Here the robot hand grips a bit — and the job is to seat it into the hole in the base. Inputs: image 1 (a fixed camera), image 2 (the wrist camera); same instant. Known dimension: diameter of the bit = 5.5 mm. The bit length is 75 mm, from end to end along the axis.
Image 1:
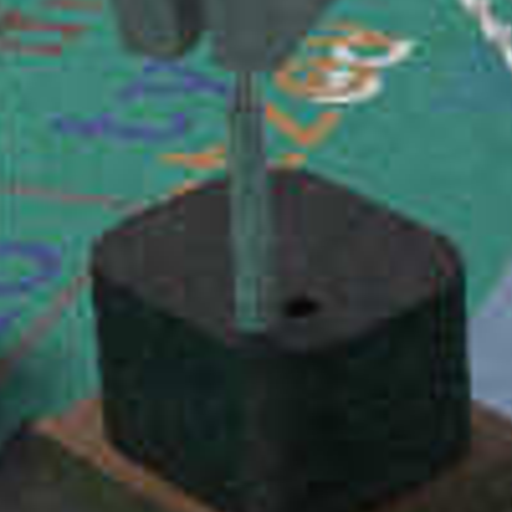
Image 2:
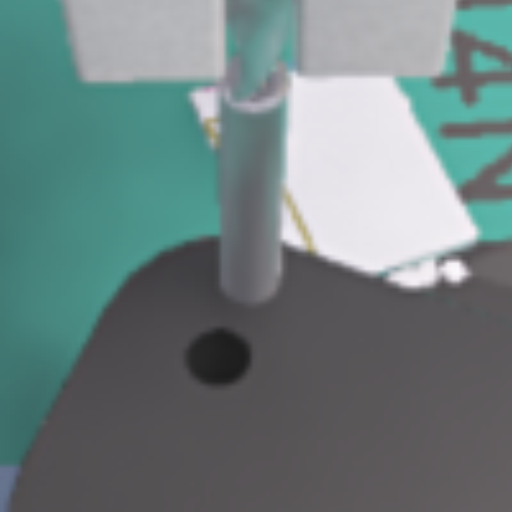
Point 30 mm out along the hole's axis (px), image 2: (206,171)
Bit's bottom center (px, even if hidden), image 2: (249,279)
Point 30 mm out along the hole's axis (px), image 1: (289,114)
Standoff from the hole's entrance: 0.3 mm
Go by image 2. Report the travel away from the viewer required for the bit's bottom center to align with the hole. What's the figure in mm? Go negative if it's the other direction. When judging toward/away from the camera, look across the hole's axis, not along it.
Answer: -7.4
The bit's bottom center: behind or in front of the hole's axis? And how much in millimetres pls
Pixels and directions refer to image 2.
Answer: Behind, 7.4 mm
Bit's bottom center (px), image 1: (258,327)
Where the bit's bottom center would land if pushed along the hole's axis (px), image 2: (249,281)
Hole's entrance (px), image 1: (300,306)
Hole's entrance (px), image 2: (218,356)
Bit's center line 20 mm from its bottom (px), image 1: (250,195)
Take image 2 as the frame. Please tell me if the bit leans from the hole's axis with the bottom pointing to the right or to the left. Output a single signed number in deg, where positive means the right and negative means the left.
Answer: -1
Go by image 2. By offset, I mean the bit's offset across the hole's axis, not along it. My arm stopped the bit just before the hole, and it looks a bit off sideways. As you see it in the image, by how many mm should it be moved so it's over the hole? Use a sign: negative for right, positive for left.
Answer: +3.1 mm
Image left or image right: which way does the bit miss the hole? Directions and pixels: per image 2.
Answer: Image right
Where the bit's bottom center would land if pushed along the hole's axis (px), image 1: (258,329)
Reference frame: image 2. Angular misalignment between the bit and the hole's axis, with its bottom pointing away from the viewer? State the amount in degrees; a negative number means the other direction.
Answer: 3
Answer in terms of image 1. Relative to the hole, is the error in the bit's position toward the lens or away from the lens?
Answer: Toward the lens
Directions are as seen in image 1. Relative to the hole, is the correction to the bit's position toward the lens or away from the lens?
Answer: Away from the lens
